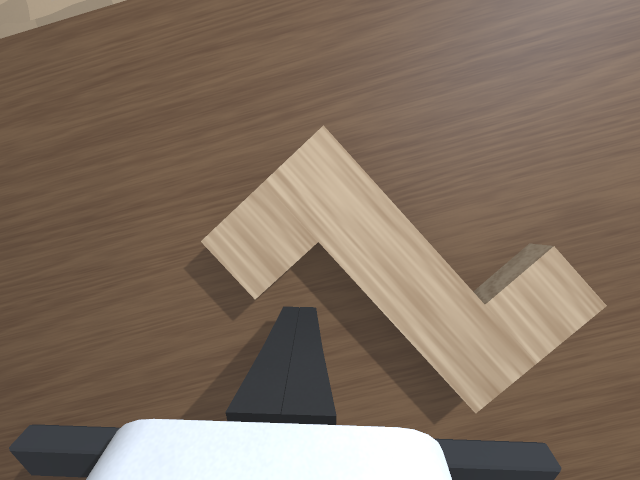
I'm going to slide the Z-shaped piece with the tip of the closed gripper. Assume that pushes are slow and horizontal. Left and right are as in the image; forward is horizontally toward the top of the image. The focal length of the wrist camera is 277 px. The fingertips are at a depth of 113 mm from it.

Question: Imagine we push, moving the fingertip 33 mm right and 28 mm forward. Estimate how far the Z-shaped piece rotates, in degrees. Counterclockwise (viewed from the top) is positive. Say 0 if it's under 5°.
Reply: -14

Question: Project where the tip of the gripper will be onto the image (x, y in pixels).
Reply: (383, 250)

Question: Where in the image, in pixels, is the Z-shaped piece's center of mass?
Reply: (397, 270)

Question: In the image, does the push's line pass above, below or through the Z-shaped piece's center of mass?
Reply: Above it

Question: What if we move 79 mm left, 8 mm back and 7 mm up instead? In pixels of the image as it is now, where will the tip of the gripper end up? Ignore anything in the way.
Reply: (96, 343)
